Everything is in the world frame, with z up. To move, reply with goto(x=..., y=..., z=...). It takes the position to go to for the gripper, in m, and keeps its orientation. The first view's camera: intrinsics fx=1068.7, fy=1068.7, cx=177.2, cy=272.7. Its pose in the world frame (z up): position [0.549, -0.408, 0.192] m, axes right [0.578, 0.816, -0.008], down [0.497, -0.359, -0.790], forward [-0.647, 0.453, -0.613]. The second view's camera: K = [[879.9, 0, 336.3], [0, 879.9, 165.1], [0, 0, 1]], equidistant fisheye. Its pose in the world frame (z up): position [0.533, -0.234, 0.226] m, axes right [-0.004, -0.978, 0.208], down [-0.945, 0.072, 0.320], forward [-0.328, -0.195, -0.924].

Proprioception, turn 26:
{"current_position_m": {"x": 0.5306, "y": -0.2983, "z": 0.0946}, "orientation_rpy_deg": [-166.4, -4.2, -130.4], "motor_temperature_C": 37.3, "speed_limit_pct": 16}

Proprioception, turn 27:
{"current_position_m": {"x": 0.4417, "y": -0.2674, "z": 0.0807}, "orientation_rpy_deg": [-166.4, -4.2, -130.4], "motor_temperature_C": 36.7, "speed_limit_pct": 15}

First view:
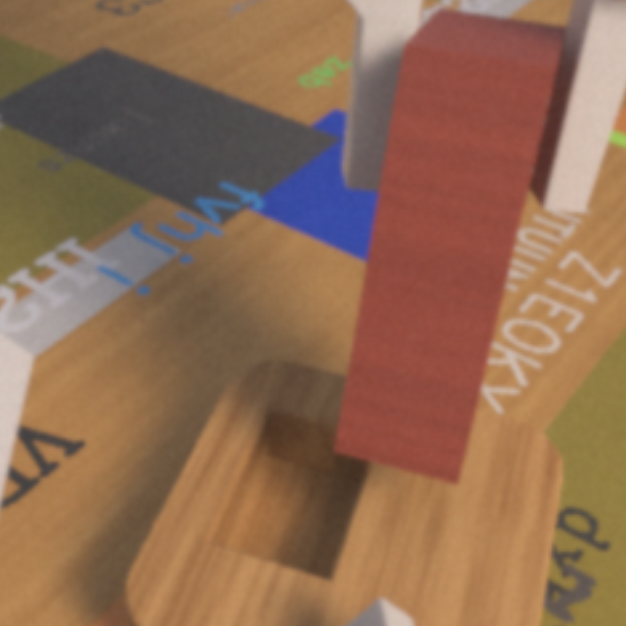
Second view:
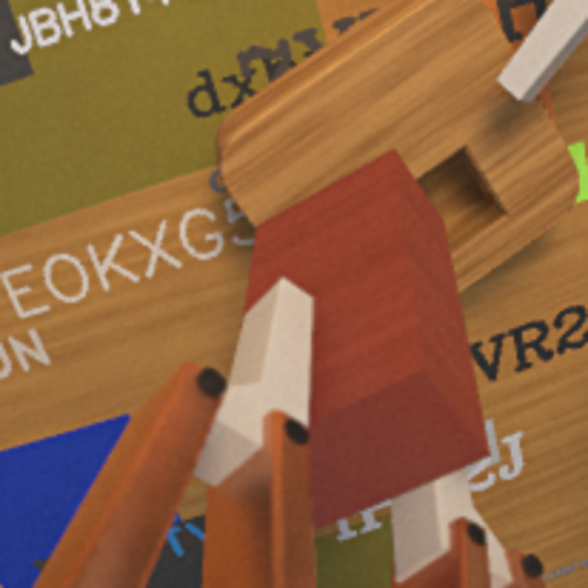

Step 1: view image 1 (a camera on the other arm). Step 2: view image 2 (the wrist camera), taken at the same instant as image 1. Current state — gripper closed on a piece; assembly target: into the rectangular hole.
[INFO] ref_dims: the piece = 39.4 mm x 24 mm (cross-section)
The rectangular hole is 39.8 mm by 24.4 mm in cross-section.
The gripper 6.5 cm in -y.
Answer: goto(x=0.4417, y=-0.3324, z=0.0807)
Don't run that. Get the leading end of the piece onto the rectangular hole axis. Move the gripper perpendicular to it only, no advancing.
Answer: goto(x=0.4337, y=-0.2907, z=0.0807)
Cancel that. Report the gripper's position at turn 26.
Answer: {"x": 0.5306, "y": -0.2983, "z": 0.0946}
